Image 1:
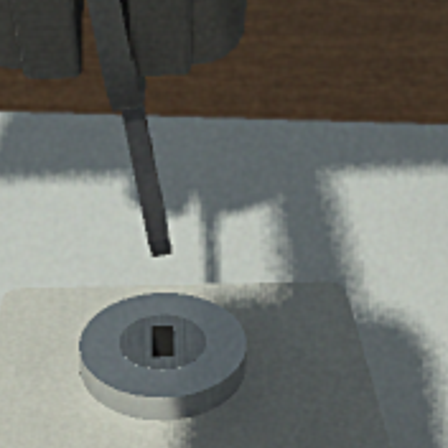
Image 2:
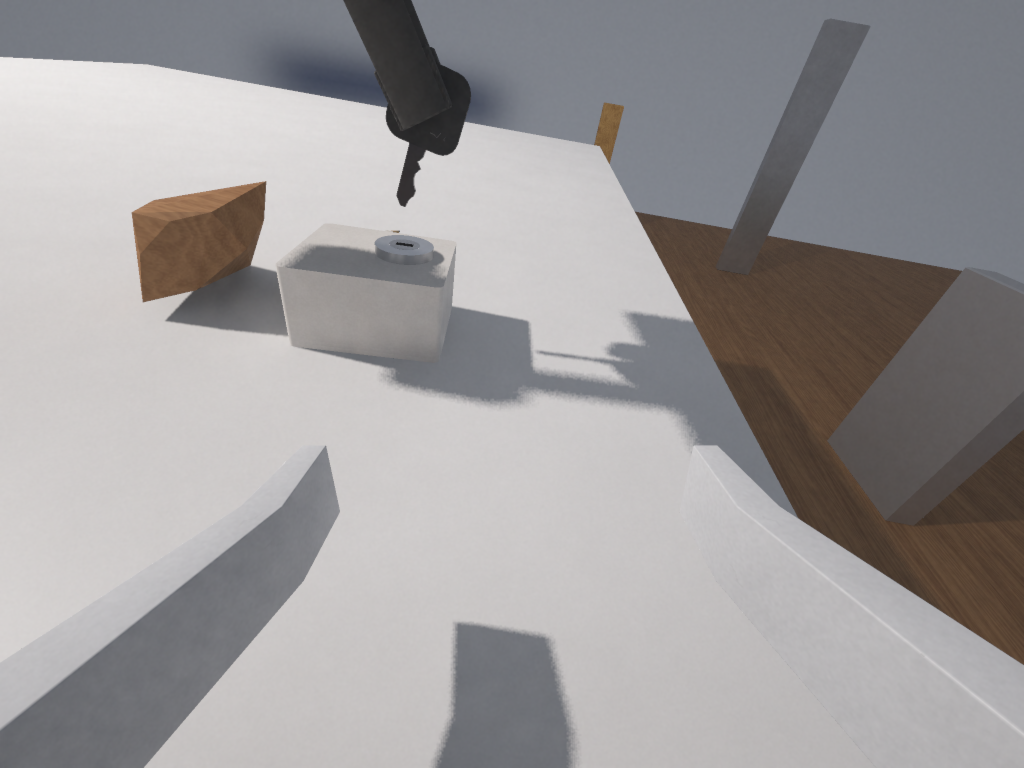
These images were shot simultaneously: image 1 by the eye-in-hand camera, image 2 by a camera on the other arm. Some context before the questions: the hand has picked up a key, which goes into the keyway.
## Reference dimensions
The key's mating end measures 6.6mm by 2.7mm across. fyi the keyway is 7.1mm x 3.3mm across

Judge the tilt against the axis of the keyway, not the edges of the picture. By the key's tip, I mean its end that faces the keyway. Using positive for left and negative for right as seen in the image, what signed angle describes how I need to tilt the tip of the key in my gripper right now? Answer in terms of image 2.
-15°

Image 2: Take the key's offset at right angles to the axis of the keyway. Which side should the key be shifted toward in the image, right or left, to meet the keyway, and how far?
Right, 0.7 mm

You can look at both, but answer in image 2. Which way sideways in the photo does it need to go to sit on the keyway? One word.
right

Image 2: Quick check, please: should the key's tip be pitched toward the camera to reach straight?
No

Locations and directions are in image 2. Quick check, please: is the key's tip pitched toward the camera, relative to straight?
Yes

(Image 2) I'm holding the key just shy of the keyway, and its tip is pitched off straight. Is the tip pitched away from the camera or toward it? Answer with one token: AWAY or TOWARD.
TOWARD
